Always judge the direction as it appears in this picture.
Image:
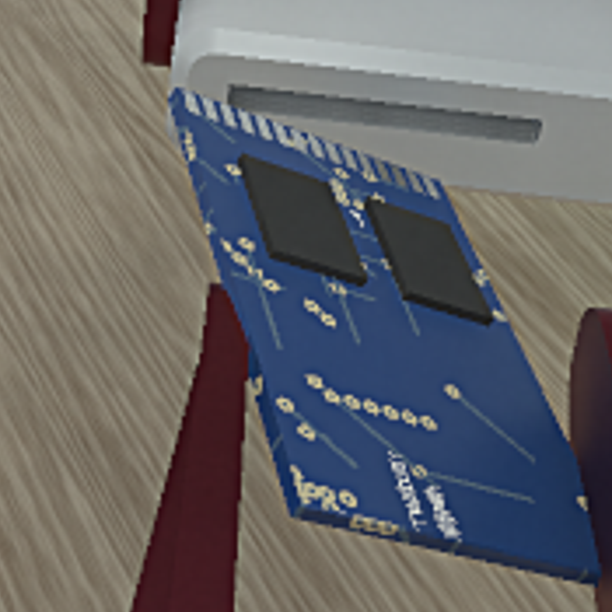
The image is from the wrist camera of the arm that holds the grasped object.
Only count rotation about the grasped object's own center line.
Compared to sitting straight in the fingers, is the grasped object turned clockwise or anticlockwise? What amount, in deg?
26° clockwise
